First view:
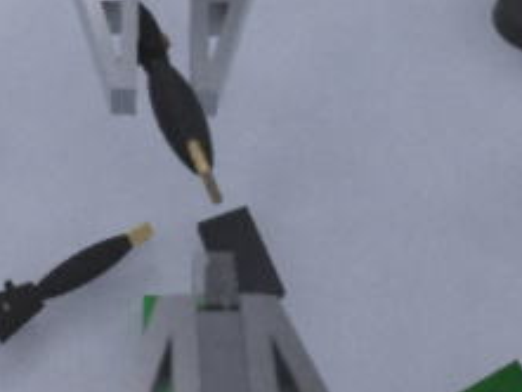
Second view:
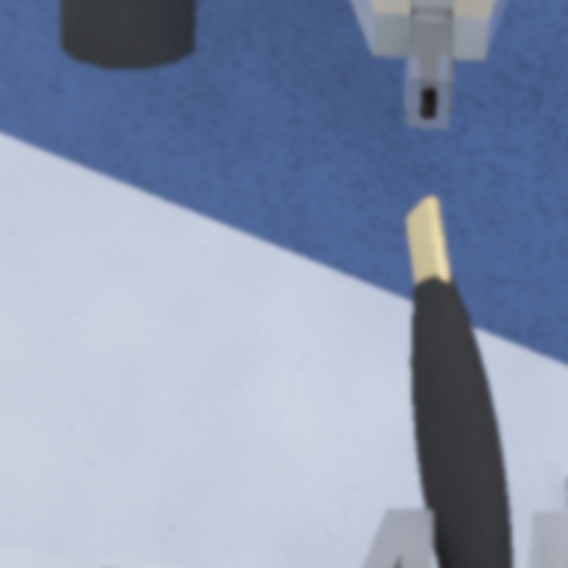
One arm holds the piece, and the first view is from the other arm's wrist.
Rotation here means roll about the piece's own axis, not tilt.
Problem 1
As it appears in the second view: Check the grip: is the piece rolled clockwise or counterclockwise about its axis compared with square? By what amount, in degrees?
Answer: Clockwise, 24.0 deg
